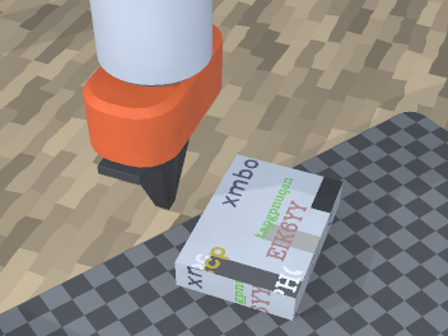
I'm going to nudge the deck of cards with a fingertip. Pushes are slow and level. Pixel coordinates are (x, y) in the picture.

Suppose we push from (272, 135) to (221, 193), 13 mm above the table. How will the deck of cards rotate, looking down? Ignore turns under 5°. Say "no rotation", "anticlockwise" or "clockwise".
anticlockwise
